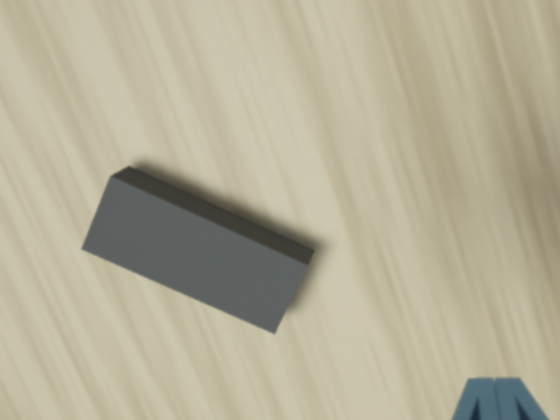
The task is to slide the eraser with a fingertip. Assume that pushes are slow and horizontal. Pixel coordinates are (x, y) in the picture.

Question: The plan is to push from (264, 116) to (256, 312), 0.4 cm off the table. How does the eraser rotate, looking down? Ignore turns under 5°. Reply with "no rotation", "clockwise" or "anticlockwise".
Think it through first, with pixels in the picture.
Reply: In the picture, it goes mostly down.
The center of mass is at (201, 249).
The push's line passes right of the center of mass.
Pushing down, right of the center of mass, turns it clockwise.
Answer: clockwise
